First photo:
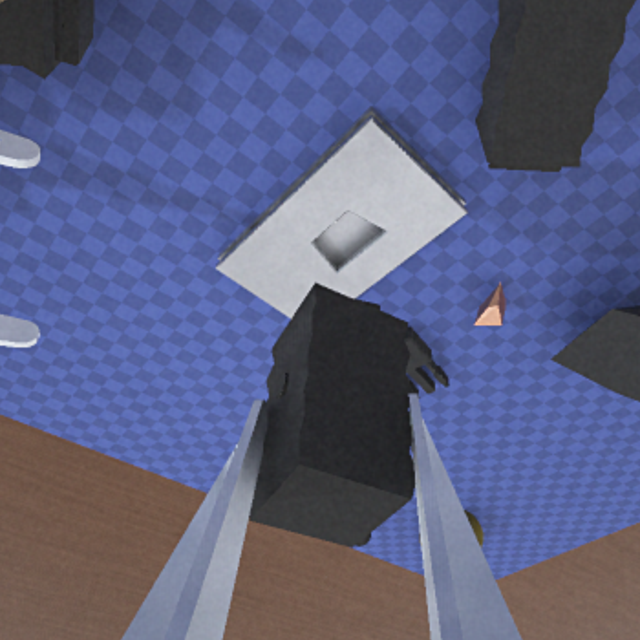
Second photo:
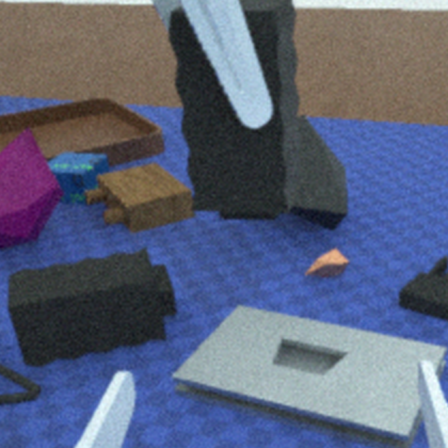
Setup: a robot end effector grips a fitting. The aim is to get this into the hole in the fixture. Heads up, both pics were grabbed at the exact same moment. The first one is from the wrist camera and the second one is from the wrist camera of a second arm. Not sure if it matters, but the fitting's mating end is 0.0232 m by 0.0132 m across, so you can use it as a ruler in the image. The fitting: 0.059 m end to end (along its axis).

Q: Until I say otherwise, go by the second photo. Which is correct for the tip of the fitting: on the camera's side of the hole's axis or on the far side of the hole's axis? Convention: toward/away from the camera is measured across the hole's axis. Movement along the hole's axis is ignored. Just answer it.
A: Camera's side

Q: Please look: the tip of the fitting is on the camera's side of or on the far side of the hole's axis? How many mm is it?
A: Camera's side, 5.0 mm

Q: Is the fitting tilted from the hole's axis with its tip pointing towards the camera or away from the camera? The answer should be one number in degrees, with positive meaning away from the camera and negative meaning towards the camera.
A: 1

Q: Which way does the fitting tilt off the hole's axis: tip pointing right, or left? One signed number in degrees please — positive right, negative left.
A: 0

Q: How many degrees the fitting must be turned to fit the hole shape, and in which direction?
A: 15° clockwise

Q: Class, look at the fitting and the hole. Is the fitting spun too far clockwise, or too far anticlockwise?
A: anticlockwise
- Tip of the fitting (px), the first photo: [339, 320]
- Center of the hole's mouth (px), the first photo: [345, 240]
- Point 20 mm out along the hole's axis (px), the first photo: [344, 274]
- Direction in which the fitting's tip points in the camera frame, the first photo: [0.01, -0.72, 0.70]
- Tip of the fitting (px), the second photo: [251, 210]
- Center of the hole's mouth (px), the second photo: [306, 356]
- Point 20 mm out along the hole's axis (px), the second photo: [303, 309]
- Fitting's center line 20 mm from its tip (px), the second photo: [246, 147]
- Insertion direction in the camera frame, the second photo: [0.04, 0.85, 0.53]
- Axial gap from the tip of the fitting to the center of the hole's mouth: 59.8 mm
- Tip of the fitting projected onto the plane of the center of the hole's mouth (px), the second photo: [265, 367]
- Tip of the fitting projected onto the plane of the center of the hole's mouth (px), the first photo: [343, 204]
